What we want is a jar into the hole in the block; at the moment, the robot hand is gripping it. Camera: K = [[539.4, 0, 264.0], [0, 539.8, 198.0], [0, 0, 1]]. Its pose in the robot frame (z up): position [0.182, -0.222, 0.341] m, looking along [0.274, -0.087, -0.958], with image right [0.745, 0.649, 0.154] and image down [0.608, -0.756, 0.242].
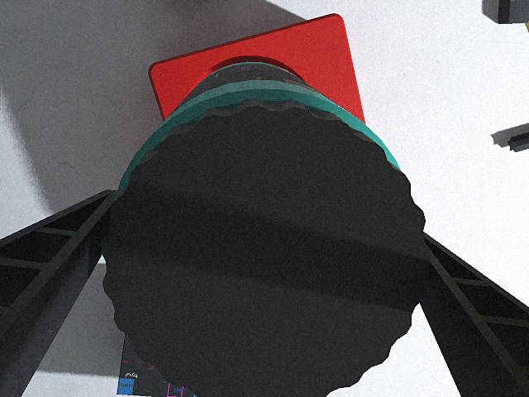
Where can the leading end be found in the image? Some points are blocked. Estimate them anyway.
[251, 138]
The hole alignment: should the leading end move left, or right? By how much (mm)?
6.3 mm right
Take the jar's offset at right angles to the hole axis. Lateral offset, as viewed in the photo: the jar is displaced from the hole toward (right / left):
Left
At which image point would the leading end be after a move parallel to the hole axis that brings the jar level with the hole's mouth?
[239, 125]
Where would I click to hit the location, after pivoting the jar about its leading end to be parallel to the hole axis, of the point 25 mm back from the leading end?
[260, 147]
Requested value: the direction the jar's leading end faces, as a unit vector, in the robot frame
[0.06, 0.10, -0.99]
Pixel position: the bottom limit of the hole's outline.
[251, 197]
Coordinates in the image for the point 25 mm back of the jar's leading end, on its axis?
[253, 149]
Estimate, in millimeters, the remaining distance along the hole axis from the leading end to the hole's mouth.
Unclear from nearly end-on: roughly 29 to 58 mm. A side view would help.
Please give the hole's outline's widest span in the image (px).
142
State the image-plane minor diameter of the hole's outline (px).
139
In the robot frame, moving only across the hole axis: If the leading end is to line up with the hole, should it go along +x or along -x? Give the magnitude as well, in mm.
5.9 mm +x
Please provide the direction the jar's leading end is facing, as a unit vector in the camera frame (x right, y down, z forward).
[-0.04, -0.29, 0.96]
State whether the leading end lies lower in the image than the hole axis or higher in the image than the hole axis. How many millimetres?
1.7 mm higher
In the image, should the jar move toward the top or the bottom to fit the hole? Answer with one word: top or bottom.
bottom
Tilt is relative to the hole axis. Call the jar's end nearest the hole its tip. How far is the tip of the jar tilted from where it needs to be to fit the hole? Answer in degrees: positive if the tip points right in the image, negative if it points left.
+6°
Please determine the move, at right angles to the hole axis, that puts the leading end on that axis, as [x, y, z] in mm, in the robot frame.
[5.9, 2.9, 0.0]
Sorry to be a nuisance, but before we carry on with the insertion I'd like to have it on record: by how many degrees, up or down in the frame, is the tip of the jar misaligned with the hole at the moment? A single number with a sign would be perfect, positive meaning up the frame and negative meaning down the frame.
+2°
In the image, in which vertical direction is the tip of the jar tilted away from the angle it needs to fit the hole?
Up
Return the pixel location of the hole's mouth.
[251, 128]
